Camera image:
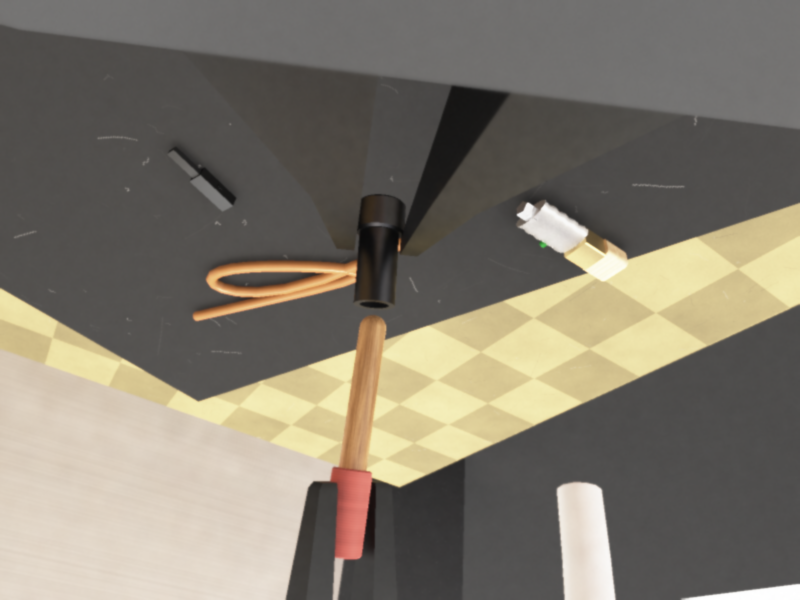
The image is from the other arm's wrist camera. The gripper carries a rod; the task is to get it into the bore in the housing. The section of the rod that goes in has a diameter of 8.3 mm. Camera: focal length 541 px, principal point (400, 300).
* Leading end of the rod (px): (374, 315)
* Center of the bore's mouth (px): (374, 305)
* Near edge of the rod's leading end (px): (374, 314)
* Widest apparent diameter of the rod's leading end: 12 px
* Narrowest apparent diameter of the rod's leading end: 3 px
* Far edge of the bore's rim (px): (374, 308)
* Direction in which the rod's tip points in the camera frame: [0.12, -0.95, 0.30]
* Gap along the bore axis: 2 mm
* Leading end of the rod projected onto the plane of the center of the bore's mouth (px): (375, 309)
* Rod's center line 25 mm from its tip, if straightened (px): (368, 395)
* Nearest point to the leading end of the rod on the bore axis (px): (373, 311)
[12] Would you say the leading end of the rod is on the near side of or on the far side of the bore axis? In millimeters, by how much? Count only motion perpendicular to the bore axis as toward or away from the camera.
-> 6 mm to the far side
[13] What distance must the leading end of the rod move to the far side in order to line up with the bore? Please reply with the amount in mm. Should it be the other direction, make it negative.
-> -6
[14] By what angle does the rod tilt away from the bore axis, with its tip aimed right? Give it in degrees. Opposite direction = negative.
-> +4
